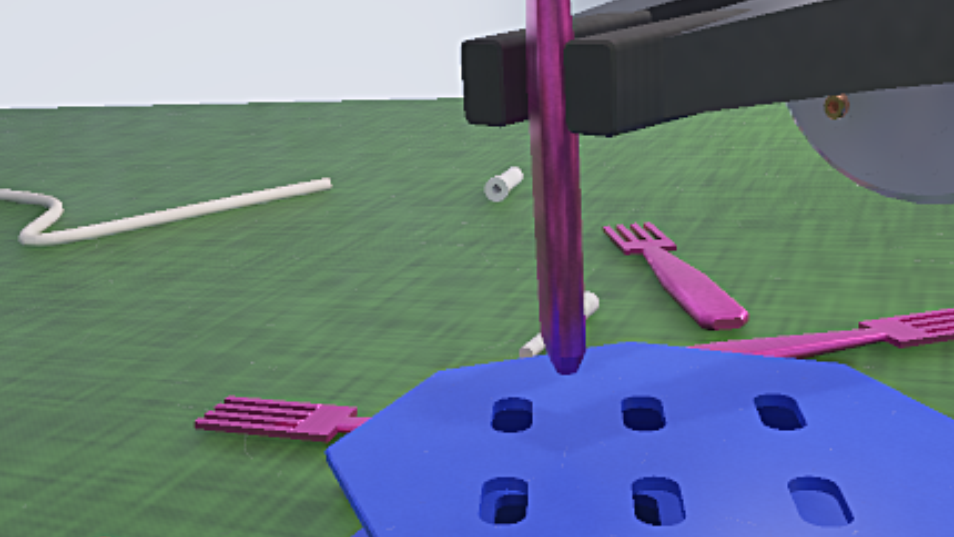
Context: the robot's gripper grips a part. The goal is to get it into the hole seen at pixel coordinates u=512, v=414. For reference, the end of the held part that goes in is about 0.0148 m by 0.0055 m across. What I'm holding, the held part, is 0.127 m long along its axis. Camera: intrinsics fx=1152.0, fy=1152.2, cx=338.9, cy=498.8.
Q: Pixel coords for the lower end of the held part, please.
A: (563, 365)
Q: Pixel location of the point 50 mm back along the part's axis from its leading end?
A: (549, 35)
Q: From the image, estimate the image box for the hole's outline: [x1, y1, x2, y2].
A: [490, 397, 532, 432]
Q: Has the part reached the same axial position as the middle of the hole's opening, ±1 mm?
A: no
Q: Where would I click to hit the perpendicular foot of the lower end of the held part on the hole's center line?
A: (511, 350)
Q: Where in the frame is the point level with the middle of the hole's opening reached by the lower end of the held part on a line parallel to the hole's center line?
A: (563, 432)
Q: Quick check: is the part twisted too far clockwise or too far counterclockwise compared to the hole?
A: counterclockwise
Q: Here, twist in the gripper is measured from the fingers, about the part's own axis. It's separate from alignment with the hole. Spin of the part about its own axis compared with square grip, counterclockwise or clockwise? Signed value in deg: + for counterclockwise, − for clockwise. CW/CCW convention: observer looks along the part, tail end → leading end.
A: -31.2
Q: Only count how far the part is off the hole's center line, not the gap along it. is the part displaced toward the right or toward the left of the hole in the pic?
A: toward the right
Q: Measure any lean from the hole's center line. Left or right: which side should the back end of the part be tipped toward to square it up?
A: Right
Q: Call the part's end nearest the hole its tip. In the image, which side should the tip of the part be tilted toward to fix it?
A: Left
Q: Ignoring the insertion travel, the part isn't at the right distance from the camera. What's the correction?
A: Move it farther from the camera.
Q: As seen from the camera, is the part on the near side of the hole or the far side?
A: near
